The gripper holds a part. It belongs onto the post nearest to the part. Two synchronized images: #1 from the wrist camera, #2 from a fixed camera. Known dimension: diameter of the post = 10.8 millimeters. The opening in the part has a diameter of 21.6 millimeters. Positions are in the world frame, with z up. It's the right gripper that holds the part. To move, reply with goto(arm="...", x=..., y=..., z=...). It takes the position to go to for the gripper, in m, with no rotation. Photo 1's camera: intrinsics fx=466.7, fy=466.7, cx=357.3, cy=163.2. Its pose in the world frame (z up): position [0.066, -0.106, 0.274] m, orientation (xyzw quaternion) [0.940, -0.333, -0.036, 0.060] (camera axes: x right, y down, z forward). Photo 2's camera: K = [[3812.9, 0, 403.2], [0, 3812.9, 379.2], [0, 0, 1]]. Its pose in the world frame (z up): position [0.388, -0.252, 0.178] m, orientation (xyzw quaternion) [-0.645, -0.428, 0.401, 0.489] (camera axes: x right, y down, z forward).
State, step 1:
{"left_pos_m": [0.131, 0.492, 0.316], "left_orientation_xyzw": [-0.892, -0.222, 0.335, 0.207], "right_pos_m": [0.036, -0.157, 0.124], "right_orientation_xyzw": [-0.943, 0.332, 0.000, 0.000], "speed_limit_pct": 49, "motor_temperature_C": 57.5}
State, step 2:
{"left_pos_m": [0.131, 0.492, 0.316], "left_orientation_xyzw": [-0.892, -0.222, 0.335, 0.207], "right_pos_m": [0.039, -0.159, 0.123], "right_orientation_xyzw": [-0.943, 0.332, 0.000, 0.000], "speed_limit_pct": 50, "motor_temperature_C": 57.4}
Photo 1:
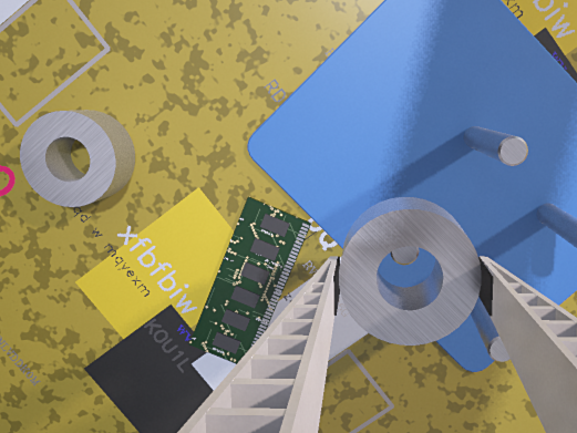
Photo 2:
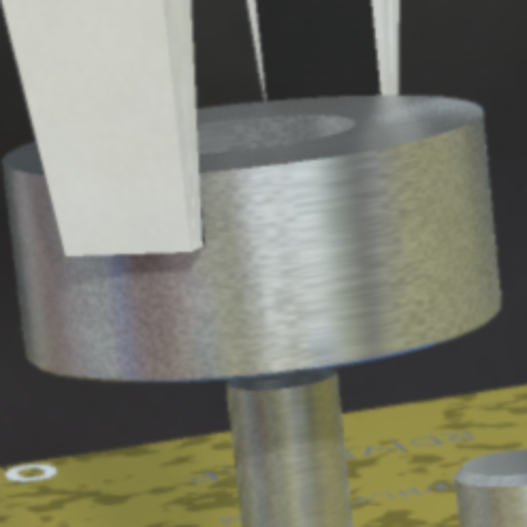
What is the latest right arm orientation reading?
[-0.943, 0.332, 0.000, 0.000]

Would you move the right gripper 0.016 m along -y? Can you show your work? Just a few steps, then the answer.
Now at [0.039, -0.159, 0.123]
Move by [0.000, -0.016, 0.000]
x: 0.039 + 0.000 = 0.039
y: -0.159 - 0.016 = -0.175
z: 0.123 + 0.000 = 0.123
Answer: goto(arm="right", x=0.039, y=-0.175, z=0.123)
